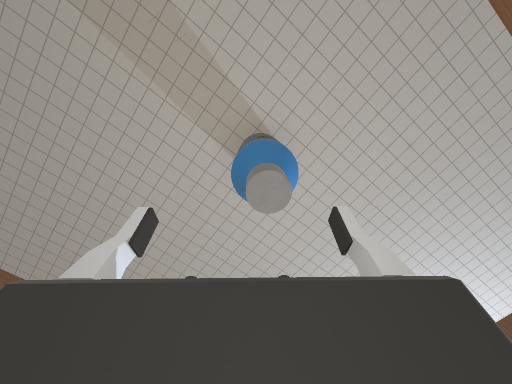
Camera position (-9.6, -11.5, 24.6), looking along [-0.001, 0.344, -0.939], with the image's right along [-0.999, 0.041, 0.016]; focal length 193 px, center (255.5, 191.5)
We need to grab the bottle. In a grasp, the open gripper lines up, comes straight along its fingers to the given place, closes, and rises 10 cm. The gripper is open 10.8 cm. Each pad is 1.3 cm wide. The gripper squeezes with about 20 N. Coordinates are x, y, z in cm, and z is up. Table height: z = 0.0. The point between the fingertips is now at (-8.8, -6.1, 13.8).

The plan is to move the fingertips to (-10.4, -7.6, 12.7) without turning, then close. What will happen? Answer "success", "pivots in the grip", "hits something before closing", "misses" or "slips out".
success

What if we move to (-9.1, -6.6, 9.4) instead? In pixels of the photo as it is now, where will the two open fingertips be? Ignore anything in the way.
(184, 184) and (315, 183)

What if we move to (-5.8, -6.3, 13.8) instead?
(107, 213) and (283, 212)

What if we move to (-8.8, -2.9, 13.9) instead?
(165, 258) and (326, 257)
